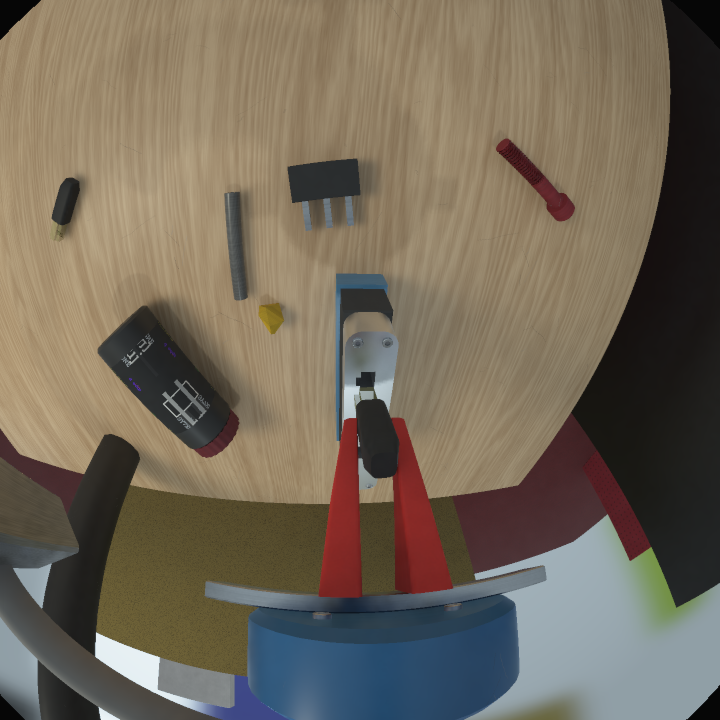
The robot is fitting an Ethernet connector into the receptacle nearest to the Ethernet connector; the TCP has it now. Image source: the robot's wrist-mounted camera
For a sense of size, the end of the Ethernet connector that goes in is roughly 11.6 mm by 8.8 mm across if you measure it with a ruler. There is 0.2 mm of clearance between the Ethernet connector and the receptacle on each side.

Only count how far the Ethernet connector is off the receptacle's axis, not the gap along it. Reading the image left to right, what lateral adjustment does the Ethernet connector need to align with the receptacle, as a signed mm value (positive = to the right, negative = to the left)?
+2 mm

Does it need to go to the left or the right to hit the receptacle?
right

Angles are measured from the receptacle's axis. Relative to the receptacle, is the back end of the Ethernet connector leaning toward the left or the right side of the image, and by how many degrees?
Toward the right side, 3 degrees

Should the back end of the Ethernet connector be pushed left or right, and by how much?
Left, 3°

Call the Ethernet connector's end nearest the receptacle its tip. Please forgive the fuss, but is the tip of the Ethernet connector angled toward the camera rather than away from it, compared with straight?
No

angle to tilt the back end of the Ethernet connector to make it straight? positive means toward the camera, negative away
-14°

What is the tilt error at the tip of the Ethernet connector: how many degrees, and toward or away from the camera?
14° away from the camera
